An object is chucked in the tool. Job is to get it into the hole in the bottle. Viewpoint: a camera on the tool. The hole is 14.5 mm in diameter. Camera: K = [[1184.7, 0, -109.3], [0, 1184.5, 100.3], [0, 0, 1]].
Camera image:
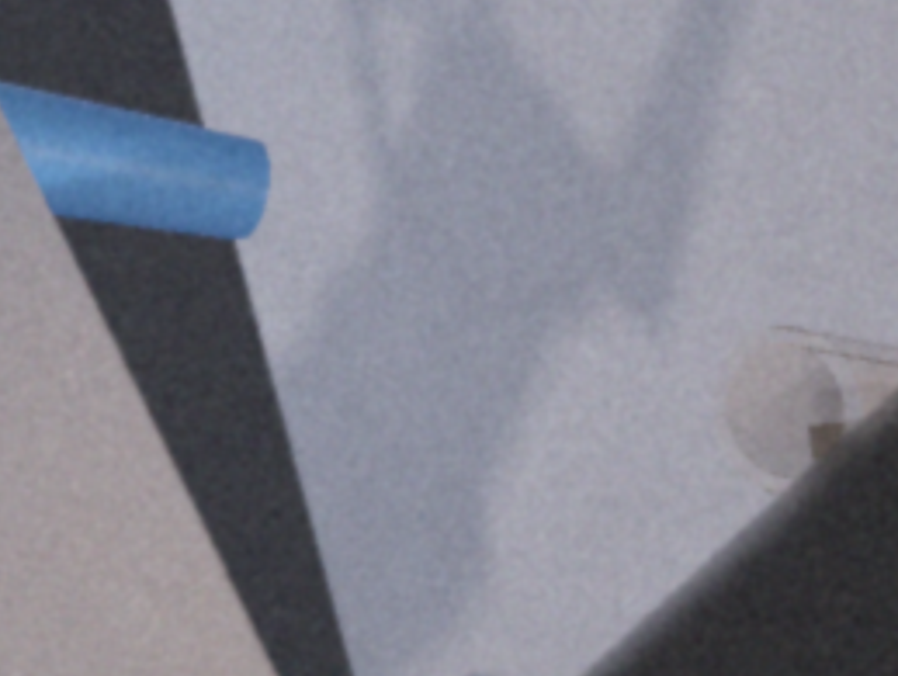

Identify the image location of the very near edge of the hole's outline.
(844, 423)
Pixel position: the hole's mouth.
(782, 409)
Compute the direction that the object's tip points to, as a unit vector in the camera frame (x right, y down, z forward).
[0.98, 0.18, 0.10]
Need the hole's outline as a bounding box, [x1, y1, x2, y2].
[726, 342, 844, 477]
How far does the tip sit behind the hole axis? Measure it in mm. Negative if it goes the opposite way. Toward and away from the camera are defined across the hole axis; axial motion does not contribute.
2.1
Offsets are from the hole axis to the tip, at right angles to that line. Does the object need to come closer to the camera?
Yes.
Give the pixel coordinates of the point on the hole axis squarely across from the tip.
(236, 315)
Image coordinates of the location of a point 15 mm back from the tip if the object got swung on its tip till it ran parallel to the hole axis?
(111, 164)
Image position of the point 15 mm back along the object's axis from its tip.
(110, 164)
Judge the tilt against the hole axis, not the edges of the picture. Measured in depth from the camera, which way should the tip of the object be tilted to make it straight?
Away from the camera
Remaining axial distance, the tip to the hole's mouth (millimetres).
63.7 mm
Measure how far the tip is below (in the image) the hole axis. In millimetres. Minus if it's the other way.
-13.0
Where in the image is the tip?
(247, 189)
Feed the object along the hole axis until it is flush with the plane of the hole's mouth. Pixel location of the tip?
(780, 288)
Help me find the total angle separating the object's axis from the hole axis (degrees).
2°
